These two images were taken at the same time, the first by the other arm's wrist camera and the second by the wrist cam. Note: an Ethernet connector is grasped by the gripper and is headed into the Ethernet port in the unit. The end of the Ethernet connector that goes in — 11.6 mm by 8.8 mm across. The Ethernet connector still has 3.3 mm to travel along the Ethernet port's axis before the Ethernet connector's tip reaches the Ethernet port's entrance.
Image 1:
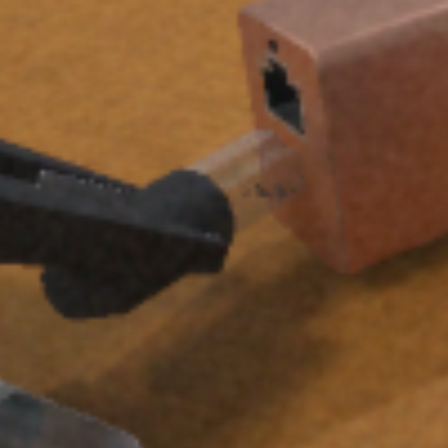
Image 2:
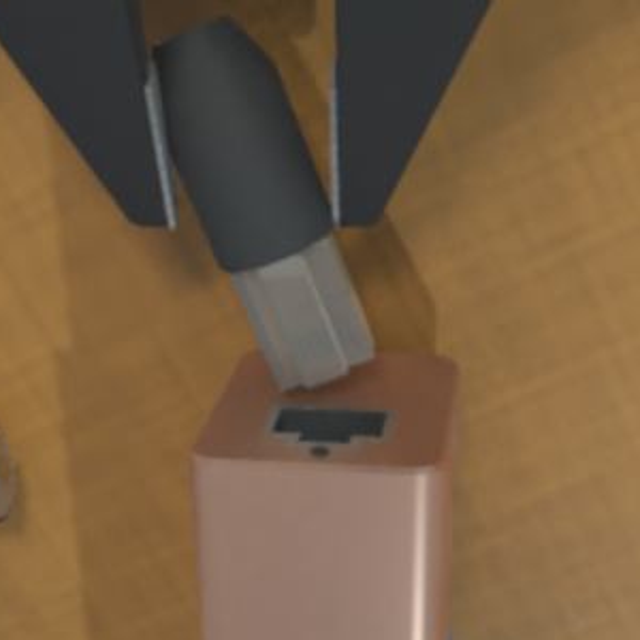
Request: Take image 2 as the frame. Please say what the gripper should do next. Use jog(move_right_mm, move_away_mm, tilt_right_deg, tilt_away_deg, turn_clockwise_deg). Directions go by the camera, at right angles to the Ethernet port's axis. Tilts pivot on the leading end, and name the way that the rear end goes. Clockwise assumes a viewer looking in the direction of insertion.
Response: jog(0.1, -9.0, 21, -2, 6)
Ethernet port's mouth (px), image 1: (282, 99)
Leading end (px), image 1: (274, 164)
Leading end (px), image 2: (328, 367)
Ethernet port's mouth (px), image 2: (330, 422)
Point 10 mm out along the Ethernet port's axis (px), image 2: (329, 337)
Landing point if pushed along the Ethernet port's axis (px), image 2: (329, 393)
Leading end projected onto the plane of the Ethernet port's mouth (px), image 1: (294, 157)

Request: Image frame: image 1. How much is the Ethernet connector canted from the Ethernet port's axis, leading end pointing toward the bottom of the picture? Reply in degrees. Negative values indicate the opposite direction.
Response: -8

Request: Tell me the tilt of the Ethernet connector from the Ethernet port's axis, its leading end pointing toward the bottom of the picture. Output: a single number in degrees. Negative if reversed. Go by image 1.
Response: -8
